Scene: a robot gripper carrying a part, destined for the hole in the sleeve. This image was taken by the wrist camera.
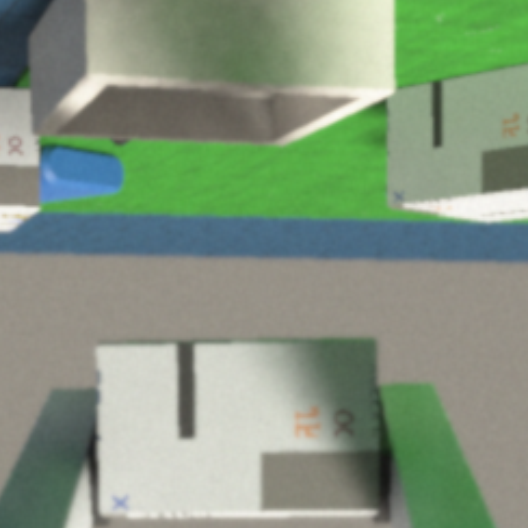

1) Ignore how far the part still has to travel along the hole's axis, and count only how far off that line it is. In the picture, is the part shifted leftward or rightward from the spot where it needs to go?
It's shifted rightward.
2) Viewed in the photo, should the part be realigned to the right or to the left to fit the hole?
Left
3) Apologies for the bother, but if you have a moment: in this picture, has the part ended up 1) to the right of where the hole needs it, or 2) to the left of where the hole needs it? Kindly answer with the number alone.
1
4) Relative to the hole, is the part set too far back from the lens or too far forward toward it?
Too far forward toward the lens, 10.7 mm.
